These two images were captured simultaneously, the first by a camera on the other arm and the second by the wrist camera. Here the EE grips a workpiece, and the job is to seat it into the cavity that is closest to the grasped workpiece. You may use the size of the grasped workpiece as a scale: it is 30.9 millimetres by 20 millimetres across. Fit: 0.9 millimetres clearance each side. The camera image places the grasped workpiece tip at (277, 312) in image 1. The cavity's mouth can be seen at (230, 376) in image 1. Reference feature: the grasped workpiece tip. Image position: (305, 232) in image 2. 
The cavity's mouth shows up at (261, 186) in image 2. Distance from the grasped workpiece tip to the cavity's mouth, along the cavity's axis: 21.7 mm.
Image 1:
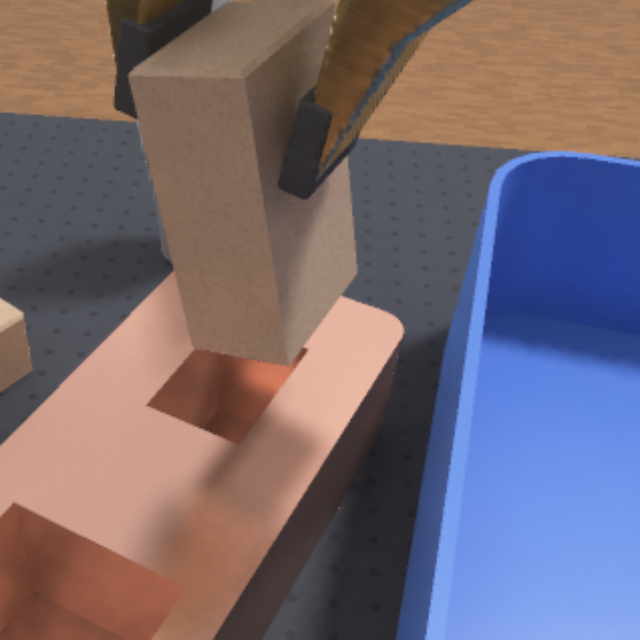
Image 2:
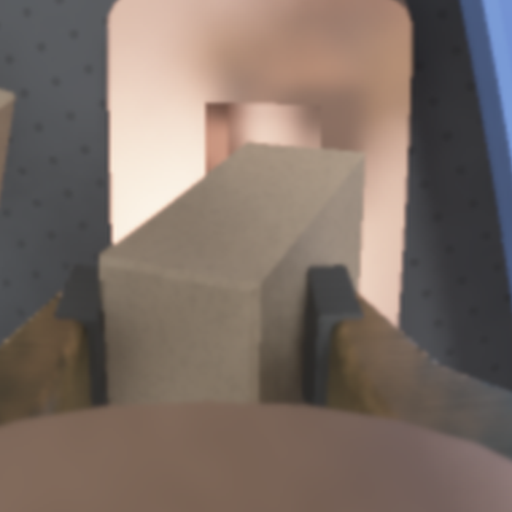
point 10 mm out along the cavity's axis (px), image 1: (231, 340)
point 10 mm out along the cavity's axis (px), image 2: (255, 204)
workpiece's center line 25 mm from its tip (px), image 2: (254, 294)
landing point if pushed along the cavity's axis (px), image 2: (313, 189)
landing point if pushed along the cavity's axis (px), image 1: (270, 393)

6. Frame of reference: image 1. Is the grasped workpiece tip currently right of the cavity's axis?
yes

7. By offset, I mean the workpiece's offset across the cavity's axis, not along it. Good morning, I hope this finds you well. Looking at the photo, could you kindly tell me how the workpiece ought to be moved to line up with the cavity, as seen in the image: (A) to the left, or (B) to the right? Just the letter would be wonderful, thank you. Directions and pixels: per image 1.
A

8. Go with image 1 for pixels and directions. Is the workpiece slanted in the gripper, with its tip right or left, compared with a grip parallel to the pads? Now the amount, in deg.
22 degrees right

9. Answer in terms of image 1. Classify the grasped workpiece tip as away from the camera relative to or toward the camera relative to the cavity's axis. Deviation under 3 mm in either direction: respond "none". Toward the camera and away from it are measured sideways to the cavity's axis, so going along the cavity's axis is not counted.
toward

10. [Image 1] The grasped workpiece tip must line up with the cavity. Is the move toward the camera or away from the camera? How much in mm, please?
4.4 mm away

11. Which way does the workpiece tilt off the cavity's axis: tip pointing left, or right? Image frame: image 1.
right

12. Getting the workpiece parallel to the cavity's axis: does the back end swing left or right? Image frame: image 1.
right

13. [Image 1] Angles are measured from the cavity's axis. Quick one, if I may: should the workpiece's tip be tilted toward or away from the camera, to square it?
Away

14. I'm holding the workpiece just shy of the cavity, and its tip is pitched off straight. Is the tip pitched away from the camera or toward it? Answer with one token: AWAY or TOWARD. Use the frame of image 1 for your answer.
TOWARD

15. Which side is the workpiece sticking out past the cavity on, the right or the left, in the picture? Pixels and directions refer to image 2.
right

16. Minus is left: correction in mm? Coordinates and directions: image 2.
-9.6 mm

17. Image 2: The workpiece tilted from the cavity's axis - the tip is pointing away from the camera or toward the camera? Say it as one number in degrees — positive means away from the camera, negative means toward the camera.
-3

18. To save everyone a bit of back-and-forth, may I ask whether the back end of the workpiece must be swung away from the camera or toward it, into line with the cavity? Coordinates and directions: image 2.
Toward
